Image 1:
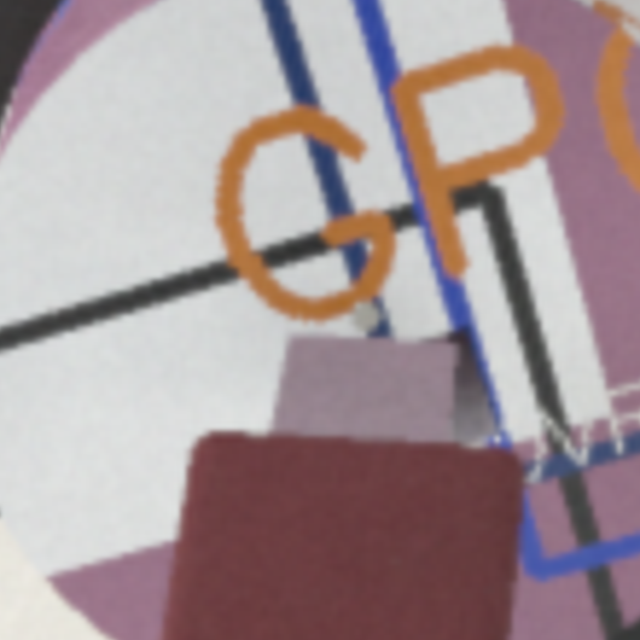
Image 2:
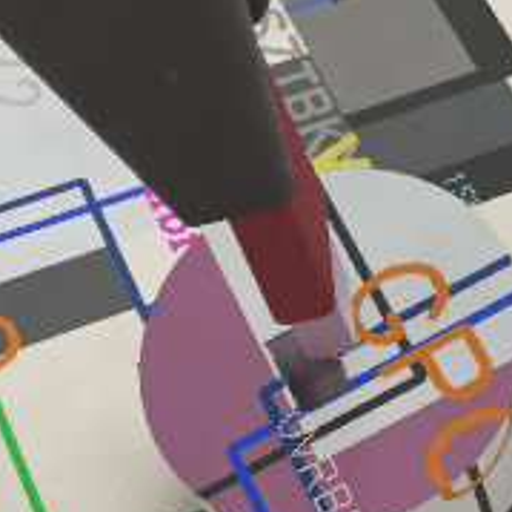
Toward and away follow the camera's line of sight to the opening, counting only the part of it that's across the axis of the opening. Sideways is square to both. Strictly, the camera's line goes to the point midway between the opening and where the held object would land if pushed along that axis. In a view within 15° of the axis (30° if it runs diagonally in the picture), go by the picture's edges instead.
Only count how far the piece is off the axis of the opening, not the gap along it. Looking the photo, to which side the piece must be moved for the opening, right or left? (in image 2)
Left

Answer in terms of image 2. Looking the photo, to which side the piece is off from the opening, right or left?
Right

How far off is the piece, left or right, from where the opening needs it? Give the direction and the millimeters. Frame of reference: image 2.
5.2 mm right

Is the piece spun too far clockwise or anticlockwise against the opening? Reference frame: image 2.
clockwise

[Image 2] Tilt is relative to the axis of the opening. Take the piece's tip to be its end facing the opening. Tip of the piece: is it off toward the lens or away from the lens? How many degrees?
Toward the lens, 4°
